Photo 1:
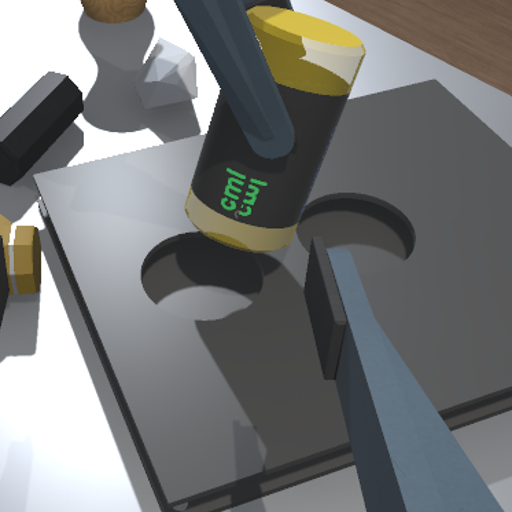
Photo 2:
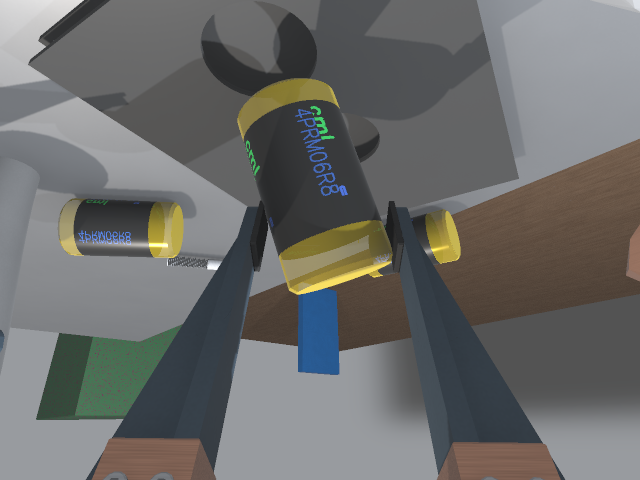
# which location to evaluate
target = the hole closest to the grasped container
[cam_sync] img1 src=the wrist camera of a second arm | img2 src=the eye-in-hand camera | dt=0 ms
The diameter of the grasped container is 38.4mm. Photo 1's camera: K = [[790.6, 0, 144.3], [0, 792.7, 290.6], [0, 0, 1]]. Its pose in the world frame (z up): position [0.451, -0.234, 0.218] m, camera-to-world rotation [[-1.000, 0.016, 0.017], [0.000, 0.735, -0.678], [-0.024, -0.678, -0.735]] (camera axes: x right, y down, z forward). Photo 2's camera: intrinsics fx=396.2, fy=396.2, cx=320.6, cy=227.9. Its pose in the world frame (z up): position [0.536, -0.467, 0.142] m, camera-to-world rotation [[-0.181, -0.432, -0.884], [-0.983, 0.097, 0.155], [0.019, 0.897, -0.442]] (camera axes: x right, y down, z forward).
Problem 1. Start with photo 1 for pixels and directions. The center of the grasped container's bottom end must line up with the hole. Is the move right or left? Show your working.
Leading end at (236, 225), hole at (201, 273)
Gap along the axis ≈ 16.0 mm
Pushed straight in, it lands at (233, 258)
Its miss has a component of 31.0 px right
Scale that way ≈ 2.82 px/mm
Offset = 31.0 / 2.82 = 11.0 mm
=> Left
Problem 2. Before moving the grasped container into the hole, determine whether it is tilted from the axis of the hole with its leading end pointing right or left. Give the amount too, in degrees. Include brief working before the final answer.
Leading end at (236, 225)
50 mm back along its center line: (285, 86)
If it were straight, that would be at (247, 101)
The difference has a component of 39.3 px right
At about 3.31 px/mm, that's 39.3 / 3.31 = 11.9 mm
Its rear end leans asin(11.9 / 50) = 14° that way, so its leading end points left
=> 14° left
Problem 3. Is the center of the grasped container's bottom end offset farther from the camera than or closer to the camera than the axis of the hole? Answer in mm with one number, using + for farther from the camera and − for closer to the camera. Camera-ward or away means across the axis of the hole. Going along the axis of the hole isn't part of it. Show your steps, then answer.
Photo 1: leading end at (236, 225), hole at (201, 273)
Photo 2: leading end at (285, 107), hole at (259, 55)
Let g be the gap along the axis, d the offset away from photo 1's camera, and s the offset to the right in photo 1
s ≈ 11.0 mm
In photo 1 it looks 16.9 mm out along the axis: 0.69 g + 0.72 d - 0.02 s = 16.9
In photo 2 it looks 10.9 mm across the axis (right is positive): 0.96 d + 0.27 s = 10.9
Solving: g = 16.2 mm, d = 8.3 mm
=> 8.3
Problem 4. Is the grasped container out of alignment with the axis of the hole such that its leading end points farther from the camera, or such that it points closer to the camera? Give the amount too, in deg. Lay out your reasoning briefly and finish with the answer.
If it were straight, the grasped container would be seen about 48° from end-on
It's seen about 65° from end-on
Its rear end leans 65 - 48 = 17° farther from the camera, so its leading end points closer to the camera
=> 17° closer
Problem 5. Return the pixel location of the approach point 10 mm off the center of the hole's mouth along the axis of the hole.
(202, 253)
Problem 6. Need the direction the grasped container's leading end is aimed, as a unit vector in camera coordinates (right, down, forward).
[-0.24, 0.82, 0.52]
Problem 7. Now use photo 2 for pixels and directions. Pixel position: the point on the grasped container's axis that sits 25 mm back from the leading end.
(305, 165)
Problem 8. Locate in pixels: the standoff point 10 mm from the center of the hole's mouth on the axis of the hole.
(258, 74)
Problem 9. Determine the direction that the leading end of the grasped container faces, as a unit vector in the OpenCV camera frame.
[-0.31, -0.93, 0.22]
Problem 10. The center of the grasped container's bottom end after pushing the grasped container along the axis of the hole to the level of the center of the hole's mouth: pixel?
(286, 76)
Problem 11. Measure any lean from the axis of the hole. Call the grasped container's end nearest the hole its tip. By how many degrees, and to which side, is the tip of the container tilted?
19° to the left
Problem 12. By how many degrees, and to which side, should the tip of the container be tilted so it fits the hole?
19° to the right
